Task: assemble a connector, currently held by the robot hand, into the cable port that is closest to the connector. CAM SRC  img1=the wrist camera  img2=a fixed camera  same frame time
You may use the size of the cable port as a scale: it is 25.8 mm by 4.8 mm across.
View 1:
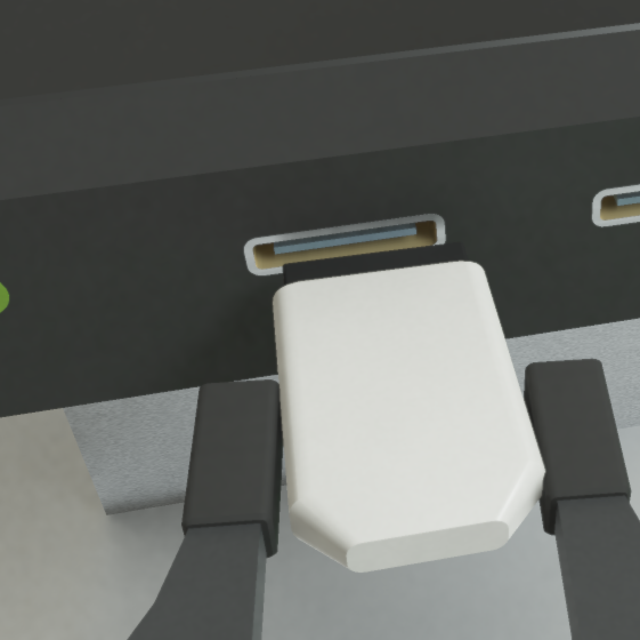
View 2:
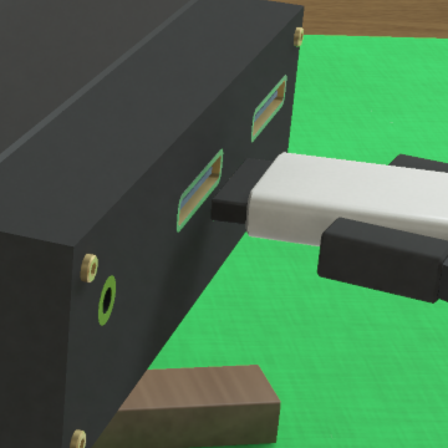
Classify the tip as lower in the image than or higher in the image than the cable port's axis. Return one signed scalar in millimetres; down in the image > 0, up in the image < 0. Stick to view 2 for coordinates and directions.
-1.2
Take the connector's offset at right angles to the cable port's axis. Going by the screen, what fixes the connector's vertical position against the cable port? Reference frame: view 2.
Bring it lower
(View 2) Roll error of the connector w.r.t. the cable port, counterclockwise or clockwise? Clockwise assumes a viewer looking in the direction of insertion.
clockwise
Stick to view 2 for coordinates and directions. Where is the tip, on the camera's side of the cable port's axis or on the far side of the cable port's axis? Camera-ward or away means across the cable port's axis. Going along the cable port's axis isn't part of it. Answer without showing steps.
far side
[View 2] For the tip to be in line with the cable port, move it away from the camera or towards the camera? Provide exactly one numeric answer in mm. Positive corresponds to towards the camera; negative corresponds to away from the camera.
3.3
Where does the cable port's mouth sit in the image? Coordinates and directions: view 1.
(346,244)
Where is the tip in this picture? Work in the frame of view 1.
(374,262)
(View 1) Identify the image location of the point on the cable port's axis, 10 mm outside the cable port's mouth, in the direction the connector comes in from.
(353,293)
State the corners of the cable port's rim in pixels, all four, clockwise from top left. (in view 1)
(251,245), (435,219), (437,244), (256,270)
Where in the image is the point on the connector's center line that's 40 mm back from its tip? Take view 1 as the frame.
(418,490)
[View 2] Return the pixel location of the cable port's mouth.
(200,189)
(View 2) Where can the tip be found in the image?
(229,187)
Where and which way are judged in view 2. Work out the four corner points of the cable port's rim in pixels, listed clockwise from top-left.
(221,153), (219,177), (178,227), (180,201)
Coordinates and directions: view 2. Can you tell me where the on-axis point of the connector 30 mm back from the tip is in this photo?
(396,210)
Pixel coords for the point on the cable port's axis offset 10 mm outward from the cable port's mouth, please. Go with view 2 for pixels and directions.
(254,199)
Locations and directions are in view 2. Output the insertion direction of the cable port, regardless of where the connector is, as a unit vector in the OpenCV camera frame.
[-0.93, -0.18, 0.33]
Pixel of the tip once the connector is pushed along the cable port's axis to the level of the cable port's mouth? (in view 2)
(205,183)
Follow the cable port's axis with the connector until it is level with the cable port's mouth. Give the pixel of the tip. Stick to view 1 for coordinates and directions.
(371,242)
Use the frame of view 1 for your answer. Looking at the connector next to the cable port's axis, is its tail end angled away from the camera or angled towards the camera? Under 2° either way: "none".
towards
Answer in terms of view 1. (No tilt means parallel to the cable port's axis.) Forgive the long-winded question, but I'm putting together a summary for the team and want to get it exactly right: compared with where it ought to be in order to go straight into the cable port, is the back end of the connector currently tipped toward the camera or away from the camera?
Toward
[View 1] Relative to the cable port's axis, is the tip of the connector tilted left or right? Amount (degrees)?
left, 1°
